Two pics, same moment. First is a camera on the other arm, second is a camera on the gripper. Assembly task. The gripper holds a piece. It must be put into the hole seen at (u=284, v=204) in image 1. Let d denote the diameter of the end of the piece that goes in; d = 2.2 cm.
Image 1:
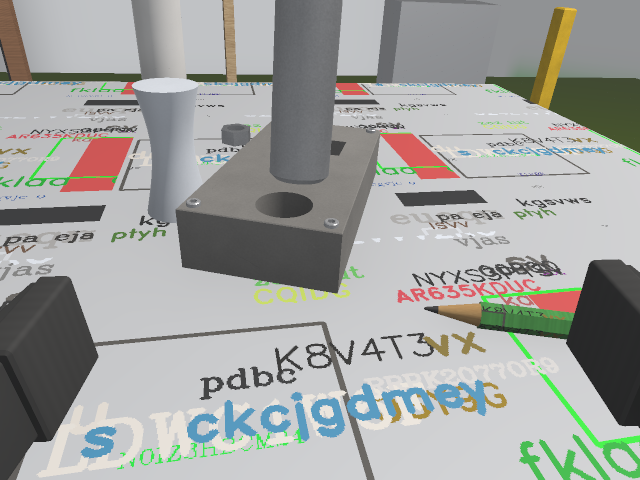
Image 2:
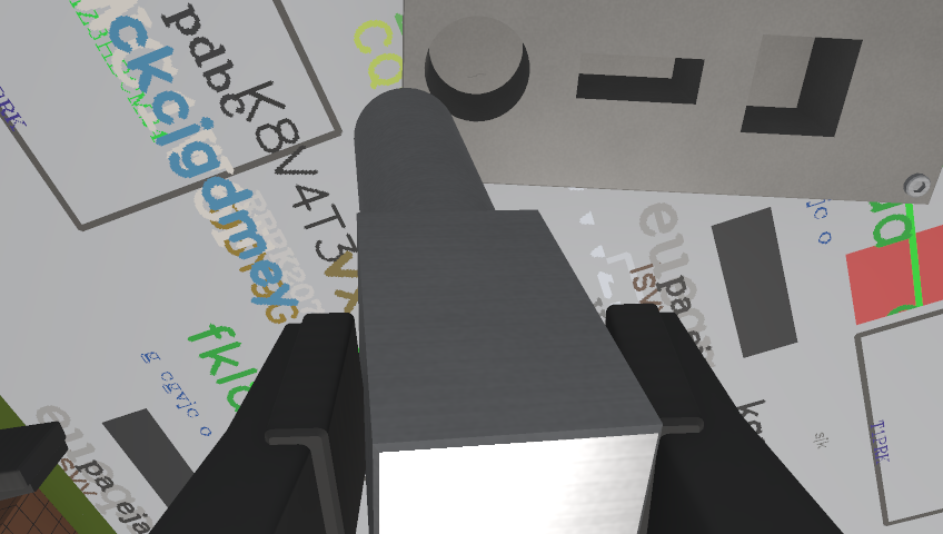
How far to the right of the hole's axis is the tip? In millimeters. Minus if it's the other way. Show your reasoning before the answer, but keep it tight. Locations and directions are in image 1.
Tip at (298,178), hole at (284,204)
Gap along the axis ≈ 19.8 mm
Pushed straight in, it lands at (297,224)
Its miss has a component of 13.8 px right
Scale that way ≈ 2.44 px/mm
Offset = 13.8 / 2.44 = 5.7 mm
=> +5.7
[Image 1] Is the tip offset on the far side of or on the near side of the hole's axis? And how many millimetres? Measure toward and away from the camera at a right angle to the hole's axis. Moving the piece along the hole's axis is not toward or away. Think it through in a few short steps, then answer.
Image 1: tip at (298,178), hole at (284,204)
Image 2: tip at (404,135), hole at (477,70)
Let g be the gap along the axis, d the offset away from image 1's camera, and s the offset to the right in image 1
s ≈ 5.7 mm
In image 1 it looks 9.9 mm out along the axis: 0.9 g + 0.45 d - 0.01 s = 9.9
In image 2 it looks -16.4 mm across the axis (right is positive): 0.99 d + 0.15 s = -16.4
Solving: g = 19.8 mm, d = -17.4 mm
=> near side, 17.4 mm
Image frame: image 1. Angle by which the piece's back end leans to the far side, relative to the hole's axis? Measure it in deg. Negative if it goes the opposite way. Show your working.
If it were straight, the piece would be seen about 67° from end-on
It's seen about 75° from end-on
Its back end leans 75 - 67 = 8° to the far side, so its tip points to the near side
=> +8
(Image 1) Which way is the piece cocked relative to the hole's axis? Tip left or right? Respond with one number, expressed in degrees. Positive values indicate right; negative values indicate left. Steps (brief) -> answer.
Tip at (298,178)
50 mm back along its center line: (307,32)
If it were straight, that would be at (302,33)
The difference has a component of 4.9 px right
At about 3.05 px/mm, that's 4.9 / 3.05 = 1.6 mm
Its back end leans asin(1.6 / 50) = 2° that way, so its tip points left
=> -2
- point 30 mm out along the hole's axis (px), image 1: (284,135)
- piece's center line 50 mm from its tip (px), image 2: (431,236)
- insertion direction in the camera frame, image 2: [-0.01, -0.48, 0.88]
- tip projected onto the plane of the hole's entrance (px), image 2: (410,108)
